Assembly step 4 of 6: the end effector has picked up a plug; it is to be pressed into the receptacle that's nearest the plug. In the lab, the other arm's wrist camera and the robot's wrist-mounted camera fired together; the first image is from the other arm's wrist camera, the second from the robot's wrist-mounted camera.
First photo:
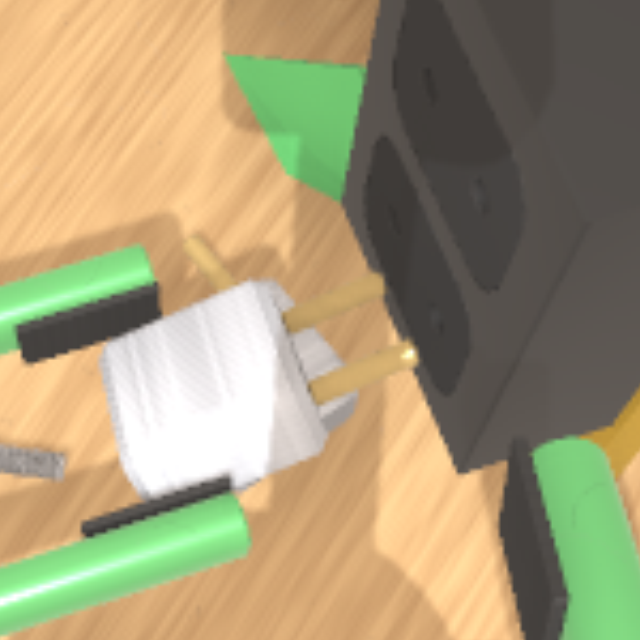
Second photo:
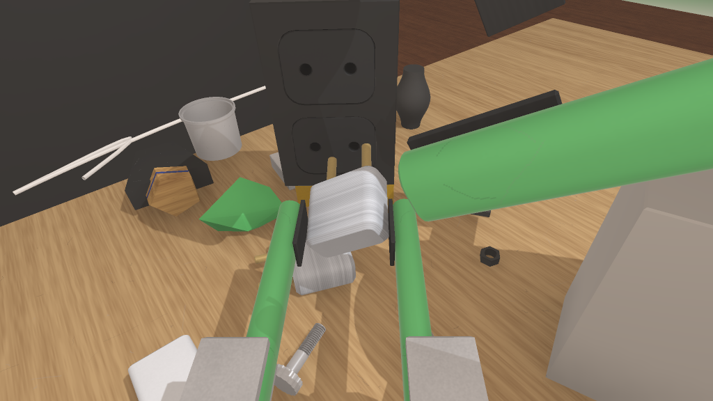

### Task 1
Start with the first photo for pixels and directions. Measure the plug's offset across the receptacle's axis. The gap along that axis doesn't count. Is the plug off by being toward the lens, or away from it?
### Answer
Toward the lens, 3.2 mm.
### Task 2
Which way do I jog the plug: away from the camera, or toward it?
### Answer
away
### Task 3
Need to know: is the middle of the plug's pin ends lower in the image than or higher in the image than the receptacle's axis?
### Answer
lower
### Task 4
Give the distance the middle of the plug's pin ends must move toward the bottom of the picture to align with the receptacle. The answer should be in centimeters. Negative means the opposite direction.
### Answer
-0.66
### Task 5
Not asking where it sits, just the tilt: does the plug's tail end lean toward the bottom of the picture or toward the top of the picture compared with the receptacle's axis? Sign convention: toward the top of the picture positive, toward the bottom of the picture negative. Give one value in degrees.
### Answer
-6
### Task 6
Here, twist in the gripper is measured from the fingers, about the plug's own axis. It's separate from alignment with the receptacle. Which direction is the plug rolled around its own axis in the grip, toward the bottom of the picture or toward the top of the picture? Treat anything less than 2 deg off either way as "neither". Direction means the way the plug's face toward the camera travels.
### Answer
up
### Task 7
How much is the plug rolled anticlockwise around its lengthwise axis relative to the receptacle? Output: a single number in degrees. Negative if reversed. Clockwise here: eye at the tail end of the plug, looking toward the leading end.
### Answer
28
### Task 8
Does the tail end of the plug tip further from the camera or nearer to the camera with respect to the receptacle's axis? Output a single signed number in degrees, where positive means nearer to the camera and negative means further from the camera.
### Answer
-14
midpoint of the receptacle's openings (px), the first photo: x=414, y=268
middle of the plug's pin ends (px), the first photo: x=398, y=315
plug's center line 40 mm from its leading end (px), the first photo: x=176, y=410
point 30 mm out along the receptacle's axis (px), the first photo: x=243, y=321
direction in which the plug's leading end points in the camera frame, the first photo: [0.91, -0.39, -0.14]
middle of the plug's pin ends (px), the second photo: x=349, y=152
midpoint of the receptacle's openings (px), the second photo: x=334, y=147
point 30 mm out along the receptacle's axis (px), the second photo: x=330, y=184
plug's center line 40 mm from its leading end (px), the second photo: x=347, y=223
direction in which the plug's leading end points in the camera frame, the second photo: [0.00, -0.83, 0.56]
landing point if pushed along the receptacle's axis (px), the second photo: x=349, y=146
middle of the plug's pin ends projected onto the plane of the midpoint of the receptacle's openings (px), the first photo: x=431, y=304
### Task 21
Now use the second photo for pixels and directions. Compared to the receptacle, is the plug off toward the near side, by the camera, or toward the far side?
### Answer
Toward the near side, 1.4 mm.
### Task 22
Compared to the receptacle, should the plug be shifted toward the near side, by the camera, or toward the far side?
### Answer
Toward the far side, 1.4 mm.
